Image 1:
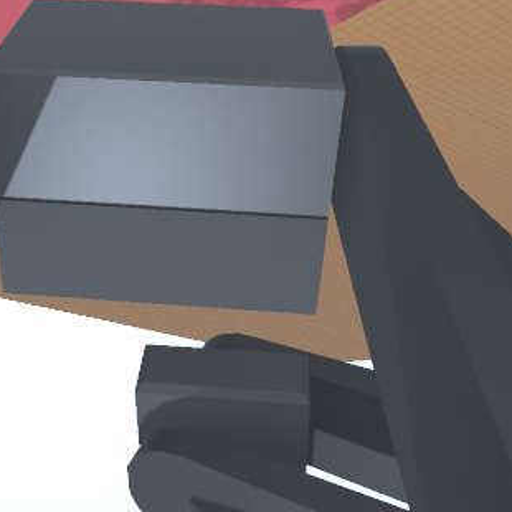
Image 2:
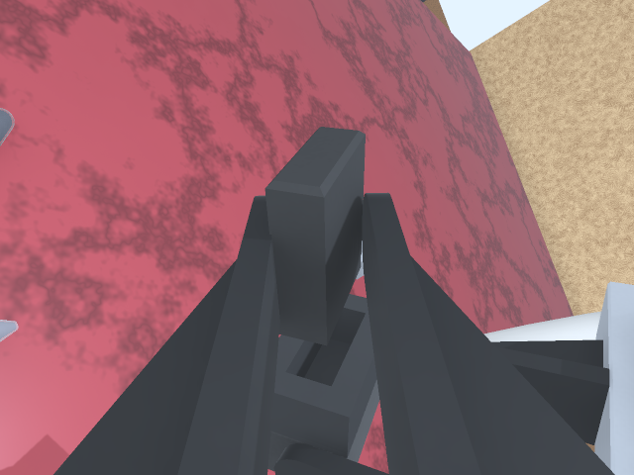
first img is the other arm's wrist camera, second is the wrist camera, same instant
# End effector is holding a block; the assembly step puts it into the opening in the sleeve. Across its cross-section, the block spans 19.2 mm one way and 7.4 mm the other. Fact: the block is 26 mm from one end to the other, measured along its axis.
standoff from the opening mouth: 1.5 cm
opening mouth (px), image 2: (328, 340)
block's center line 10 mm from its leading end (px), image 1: (224, 430)

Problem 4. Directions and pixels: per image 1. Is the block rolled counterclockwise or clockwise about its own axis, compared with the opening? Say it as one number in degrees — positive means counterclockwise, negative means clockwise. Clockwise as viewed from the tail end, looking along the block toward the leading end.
3

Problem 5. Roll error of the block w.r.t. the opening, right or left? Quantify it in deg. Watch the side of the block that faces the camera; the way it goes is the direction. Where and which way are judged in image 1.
3 deg left

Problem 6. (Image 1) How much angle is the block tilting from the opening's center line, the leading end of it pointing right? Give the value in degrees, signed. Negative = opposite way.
-3

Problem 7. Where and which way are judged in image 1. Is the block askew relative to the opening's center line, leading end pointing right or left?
left

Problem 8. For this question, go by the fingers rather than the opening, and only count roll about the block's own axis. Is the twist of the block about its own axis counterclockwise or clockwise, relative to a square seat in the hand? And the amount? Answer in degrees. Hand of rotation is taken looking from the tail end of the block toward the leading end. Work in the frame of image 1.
19 deg clockwise
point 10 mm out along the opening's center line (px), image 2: (329, 299)
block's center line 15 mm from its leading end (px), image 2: (321, 224)

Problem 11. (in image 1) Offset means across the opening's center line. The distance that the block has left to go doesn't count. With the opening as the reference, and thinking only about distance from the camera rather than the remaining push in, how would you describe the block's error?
Closer to the camera than the target

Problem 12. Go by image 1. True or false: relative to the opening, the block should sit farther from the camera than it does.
True
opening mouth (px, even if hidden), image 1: (165, 245)
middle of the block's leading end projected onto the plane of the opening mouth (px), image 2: (323, 367)
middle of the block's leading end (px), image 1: (223, 367)
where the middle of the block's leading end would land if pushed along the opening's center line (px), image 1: (230, 259)
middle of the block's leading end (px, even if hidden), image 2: (323, 301)
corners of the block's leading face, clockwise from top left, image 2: (323, 266), (355, 272), (323, 344), (286, 335)
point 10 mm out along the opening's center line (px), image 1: (164, 317)

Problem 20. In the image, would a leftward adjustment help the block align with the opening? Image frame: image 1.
Yes

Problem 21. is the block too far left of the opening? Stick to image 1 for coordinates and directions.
no
